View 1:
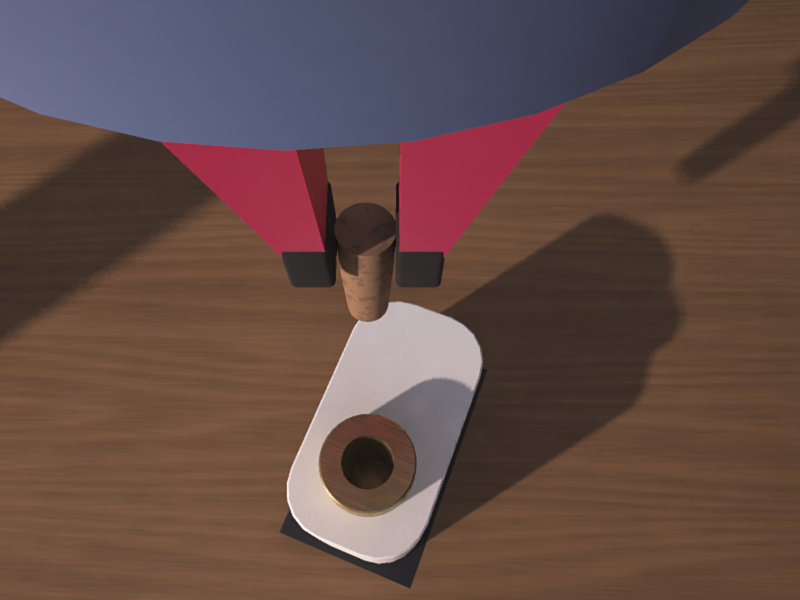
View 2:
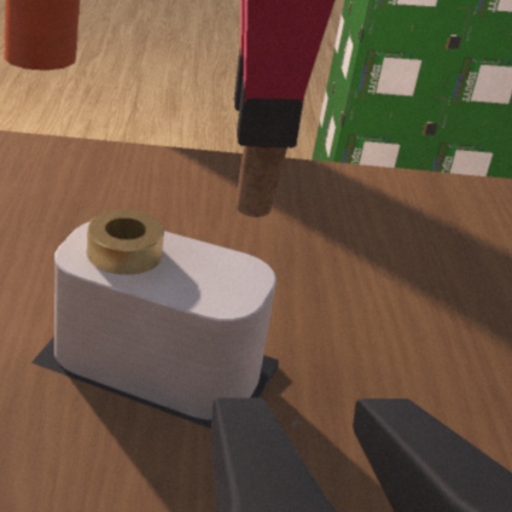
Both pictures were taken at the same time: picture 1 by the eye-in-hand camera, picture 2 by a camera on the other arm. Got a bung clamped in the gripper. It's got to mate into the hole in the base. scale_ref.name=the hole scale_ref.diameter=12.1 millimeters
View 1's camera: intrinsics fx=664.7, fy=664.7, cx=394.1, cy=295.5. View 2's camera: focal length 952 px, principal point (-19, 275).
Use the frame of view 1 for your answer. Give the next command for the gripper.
Tilt the bung's back end 2 degrees toward the camera, pivoting on its tip. Shift the bung 4.4 mm left and 35.0 mm toward the camera. Then slide it straight in.
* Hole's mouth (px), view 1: (367, 461)
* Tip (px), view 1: (368, 303)
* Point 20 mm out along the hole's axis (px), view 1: (364, 445)
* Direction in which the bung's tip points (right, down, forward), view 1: [-0.02, 0.43, 0.90]
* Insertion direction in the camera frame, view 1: [0.00, 0.39, 0.92]
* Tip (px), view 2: (253, 207)
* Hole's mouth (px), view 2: (125, 228)
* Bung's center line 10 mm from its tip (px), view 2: (259, 177)
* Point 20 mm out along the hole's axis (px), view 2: (129, 168)
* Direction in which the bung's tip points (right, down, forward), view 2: [0.00, 0.80, 0.60]
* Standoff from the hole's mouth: 9.6 mm
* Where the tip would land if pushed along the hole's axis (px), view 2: (248, 236)
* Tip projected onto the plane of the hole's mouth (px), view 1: (369, 317)
